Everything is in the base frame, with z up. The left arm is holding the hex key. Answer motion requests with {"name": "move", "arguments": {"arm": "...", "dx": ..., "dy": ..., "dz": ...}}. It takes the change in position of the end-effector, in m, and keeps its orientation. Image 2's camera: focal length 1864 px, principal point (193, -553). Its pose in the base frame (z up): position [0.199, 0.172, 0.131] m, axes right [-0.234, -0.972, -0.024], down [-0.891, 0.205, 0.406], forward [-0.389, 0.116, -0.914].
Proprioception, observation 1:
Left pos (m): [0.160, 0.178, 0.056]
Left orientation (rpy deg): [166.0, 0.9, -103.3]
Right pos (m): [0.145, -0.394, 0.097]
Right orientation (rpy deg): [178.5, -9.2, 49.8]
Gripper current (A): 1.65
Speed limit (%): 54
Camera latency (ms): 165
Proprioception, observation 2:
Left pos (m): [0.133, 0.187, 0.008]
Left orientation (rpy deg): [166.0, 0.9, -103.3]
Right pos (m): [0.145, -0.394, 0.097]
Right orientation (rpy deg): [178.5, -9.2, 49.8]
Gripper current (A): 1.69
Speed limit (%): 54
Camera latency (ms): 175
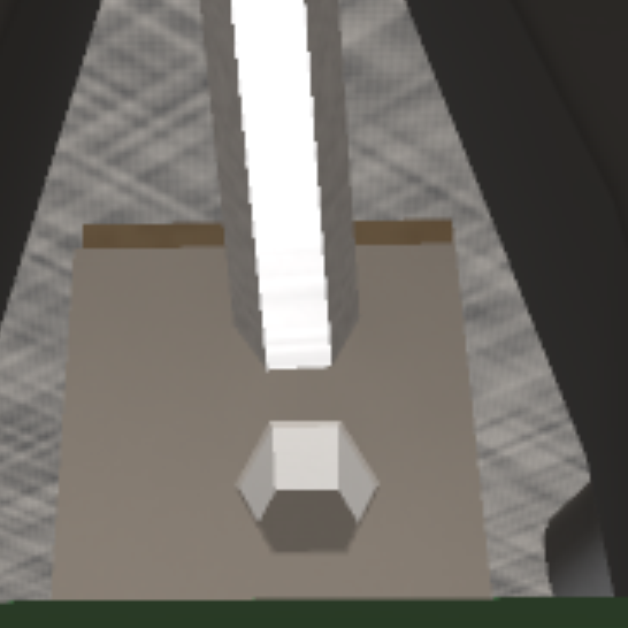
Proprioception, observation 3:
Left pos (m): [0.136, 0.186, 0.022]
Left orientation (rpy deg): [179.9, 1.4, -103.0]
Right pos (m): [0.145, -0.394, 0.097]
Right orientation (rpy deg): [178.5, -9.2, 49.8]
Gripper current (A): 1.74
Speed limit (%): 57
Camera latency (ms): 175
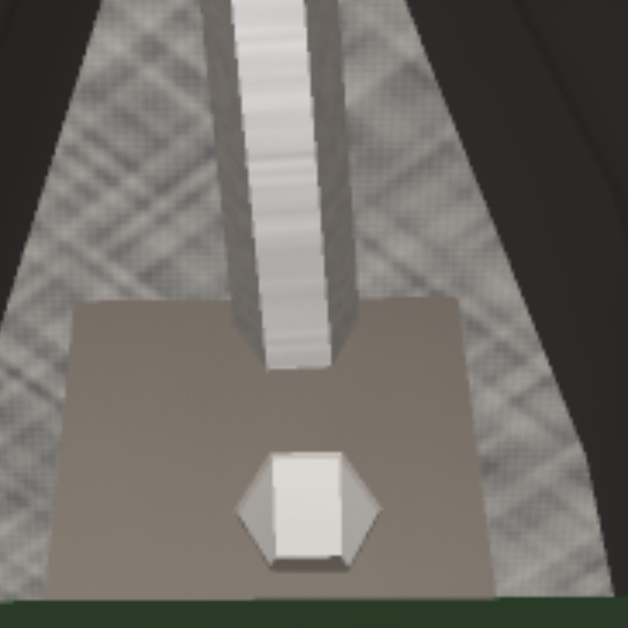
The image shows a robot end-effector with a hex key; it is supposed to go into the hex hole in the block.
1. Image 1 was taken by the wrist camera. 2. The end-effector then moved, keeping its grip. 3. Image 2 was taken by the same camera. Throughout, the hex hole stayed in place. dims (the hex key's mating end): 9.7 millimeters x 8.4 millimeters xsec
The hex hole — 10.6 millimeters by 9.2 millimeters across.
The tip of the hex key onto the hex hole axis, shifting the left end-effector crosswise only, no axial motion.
{"name": "move", "arguments": {"arm": "left", "dx": 0.000, "dy": 0.000, "dz": 0.007}}

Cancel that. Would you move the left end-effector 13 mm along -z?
{"name": "move", "arguments": {"arm": "left", "dx": 0.000, "dy": 0.000, "dz": -0.013}}
